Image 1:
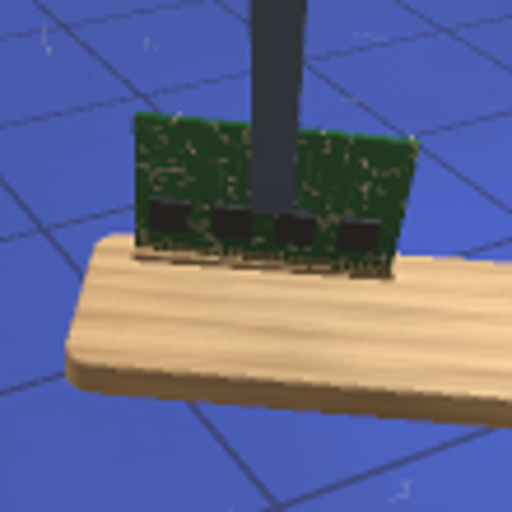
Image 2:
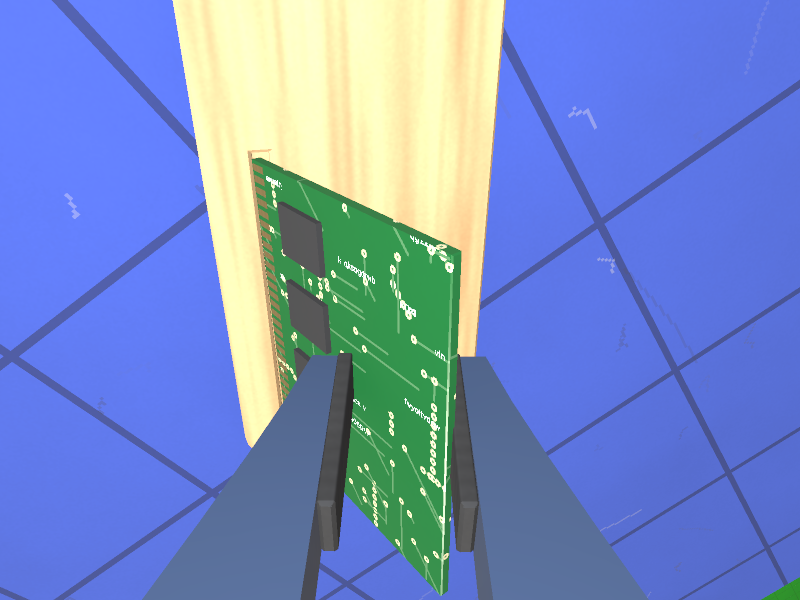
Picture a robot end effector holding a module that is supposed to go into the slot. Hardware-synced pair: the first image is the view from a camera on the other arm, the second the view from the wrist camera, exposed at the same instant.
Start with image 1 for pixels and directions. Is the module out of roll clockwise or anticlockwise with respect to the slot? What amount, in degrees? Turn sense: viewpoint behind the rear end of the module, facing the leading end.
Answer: 0°

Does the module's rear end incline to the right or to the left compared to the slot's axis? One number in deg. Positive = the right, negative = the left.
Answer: 2

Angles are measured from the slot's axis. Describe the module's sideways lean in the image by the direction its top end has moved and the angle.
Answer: Right, 2°

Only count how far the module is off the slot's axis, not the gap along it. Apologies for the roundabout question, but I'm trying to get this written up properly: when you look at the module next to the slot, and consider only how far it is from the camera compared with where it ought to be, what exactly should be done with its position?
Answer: Move it closer to the camera

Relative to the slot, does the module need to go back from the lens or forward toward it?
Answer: Forward toward the lens, 0.7 mm.

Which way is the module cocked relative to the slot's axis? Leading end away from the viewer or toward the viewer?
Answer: Away

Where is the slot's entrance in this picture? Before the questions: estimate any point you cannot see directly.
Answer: (261, 266)

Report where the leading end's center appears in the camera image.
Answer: (262, 259)

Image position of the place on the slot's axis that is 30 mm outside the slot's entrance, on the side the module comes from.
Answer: (268, 152)

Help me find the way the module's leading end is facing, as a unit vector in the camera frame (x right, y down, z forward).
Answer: [-0.02, 0.64, 0.77]

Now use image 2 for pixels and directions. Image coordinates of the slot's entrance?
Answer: (277, 305)

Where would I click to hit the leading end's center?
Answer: (274, 309)

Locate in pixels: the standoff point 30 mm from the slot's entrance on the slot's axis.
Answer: (289, 404)

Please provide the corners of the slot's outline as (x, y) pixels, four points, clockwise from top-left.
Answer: (251, 153), (269, 152), (297, 422), (284, 424)

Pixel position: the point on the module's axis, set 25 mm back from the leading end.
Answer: (346, 368)

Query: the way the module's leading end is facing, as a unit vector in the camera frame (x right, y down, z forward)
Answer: [-0.61, -0.37, 0.69]

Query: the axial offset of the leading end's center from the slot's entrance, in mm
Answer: 1.5

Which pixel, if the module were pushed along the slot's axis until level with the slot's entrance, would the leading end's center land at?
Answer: (274, 305)

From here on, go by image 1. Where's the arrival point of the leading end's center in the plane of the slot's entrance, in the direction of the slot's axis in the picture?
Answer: (262, 264)
